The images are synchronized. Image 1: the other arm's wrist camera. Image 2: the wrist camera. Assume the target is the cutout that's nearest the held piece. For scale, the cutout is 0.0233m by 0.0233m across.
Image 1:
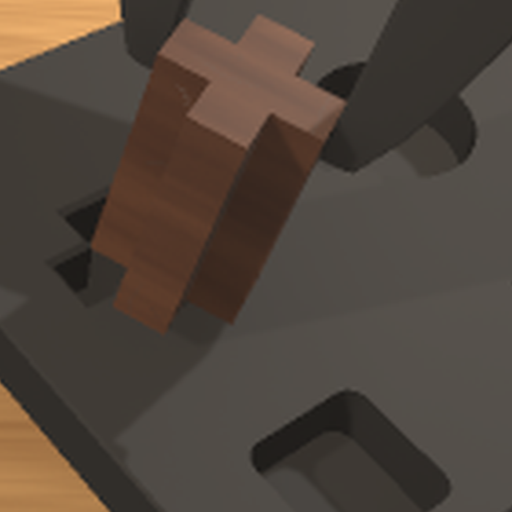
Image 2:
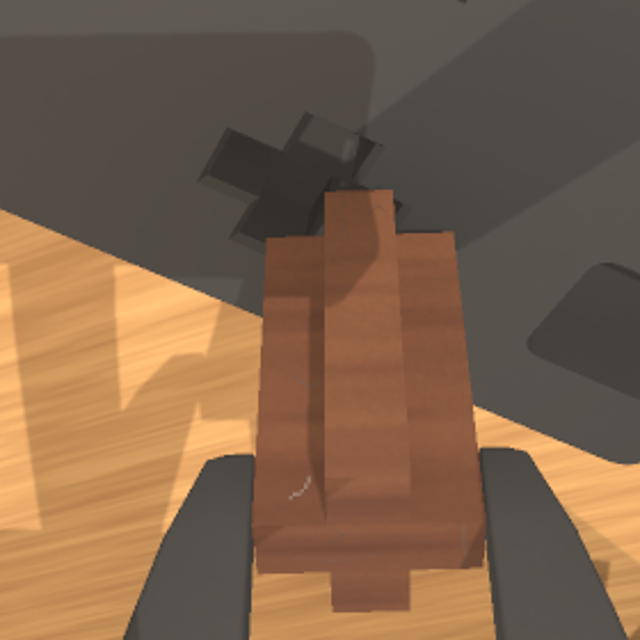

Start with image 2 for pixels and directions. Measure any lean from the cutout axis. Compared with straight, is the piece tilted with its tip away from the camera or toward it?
It's tilted with its tip away from the camera.
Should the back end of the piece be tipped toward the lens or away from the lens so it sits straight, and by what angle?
Away from the lens, 2°
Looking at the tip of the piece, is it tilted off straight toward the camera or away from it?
Away
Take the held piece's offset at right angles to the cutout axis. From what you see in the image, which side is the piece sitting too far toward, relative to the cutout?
The right
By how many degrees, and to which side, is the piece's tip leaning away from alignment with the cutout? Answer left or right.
8 degrees, left
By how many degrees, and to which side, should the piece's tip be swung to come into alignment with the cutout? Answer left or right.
8 degrees, right
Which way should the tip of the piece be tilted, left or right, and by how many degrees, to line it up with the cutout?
Right, 8 degrees
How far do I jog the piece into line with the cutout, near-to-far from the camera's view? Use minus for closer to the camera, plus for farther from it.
-3.5 mm
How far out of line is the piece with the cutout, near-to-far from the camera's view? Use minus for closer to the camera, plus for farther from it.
+3.5 mm
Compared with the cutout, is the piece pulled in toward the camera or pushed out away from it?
Pushed out
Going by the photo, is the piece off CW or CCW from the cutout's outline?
It's off 26° CCW.
